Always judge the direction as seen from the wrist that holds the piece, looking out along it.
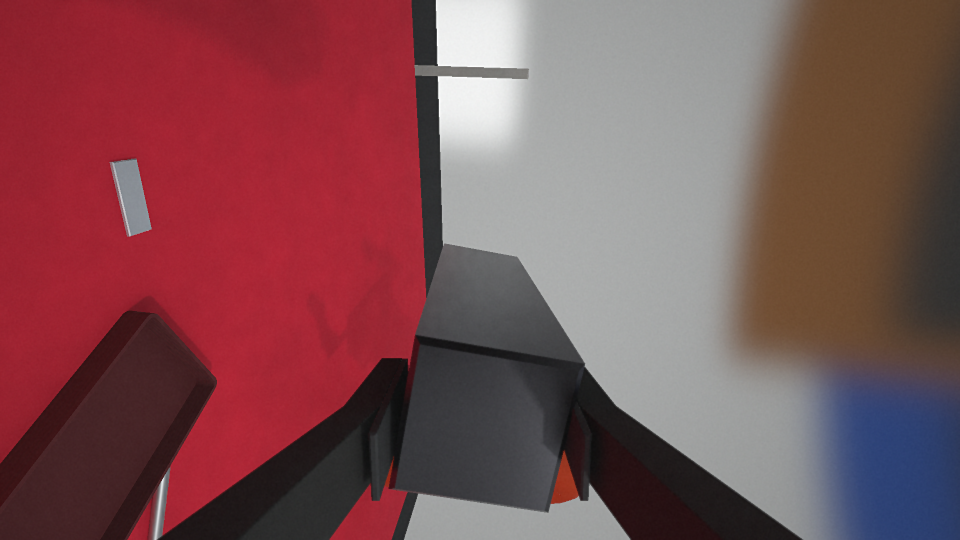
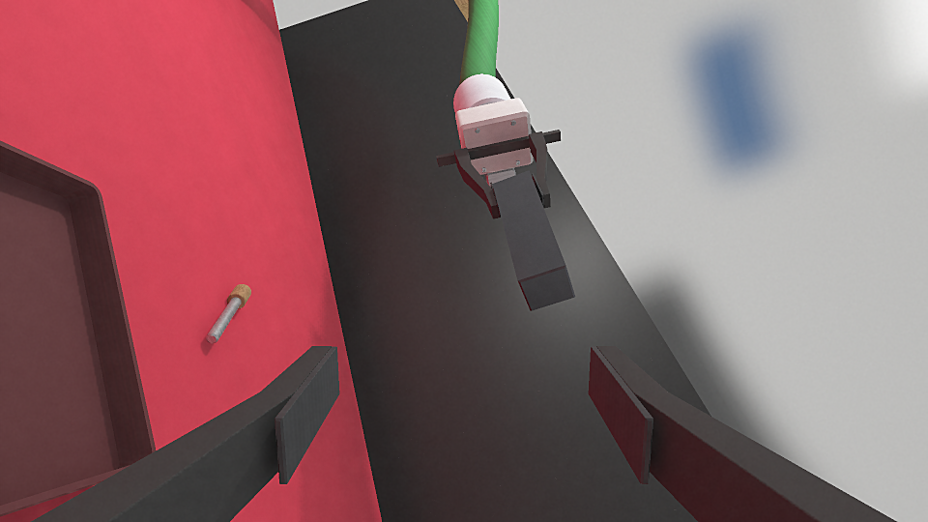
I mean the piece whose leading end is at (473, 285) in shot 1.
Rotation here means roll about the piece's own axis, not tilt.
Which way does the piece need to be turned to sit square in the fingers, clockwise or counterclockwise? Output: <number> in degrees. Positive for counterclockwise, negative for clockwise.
+11
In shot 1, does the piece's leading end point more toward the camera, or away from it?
Away
